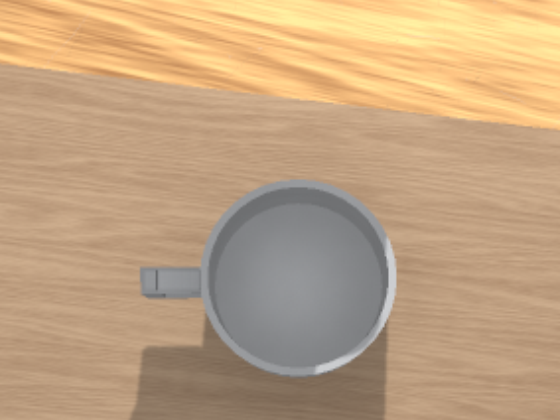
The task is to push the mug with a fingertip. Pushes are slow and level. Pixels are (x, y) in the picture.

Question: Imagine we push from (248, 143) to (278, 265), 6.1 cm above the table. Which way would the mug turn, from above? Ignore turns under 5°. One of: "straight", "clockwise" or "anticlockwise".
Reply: straight
